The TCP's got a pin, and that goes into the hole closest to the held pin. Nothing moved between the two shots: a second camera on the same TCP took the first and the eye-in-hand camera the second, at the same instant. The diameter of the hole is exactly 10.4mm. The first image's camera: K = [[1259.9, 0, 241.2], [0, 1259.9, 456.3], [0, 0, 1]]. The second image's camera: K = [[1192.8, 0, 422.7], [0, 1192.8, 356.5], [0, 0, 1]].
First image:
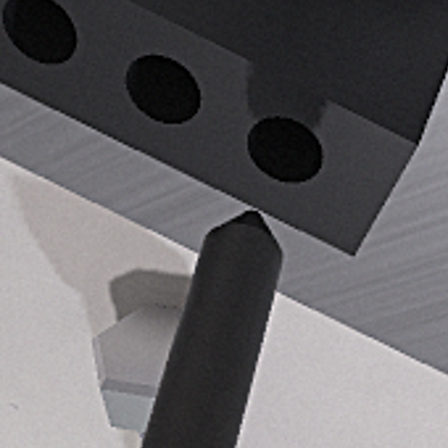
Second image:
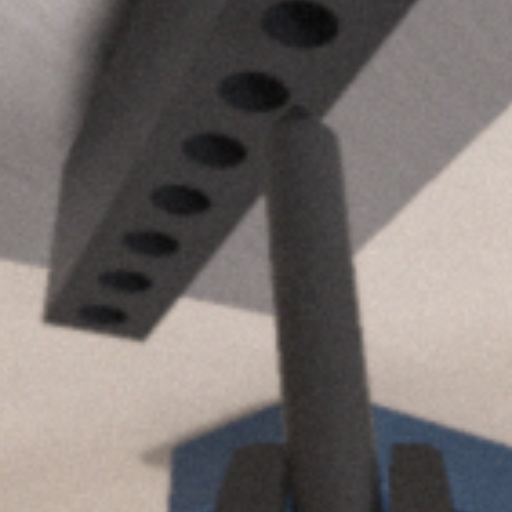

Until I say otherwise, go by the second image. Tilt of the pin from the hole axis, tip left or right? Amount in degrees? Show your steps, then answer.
Tip at [296, 109]
50 mm back along its center line: [332, 467]
If it were straight, that would be at [278, 484]
The difference has a component of 52.3 px right
At about 9.08 px/mm, that's 52.3 / 9.08 = 5.8 mm
Its back end leans asin(5.8 / 50) = 7° that way, so its tip points left
So: left, 7°
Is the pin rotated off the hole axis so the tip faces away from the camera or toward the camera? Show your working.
If it were straight, the pin would be seen about 56° from end-on
It's seen about 50° from end-on
Its back end leans 56 - 50 = 6° toward the camera, so its tip points away from the camera
So: away
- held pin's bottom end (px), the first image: [253, 215]
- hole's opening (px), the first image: [284, 150]
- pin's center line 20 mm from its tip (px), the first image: [217, 343]
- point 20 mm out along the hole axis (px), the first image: [235, 250]
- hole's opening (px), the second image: [300, 24]
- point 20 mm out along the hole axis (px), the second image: [294, 153]
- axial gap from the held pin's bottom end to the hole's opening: 13.3 mm
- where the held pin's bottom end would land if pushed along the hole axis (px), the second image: [300, 24]
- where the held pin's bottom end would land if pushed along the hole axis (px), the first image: [285, 150]
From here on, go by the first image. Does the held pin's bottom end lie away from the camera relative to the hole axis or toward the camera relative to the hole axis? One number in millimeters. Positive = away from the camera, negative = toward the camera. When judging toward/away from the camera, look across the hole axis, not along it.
0.0
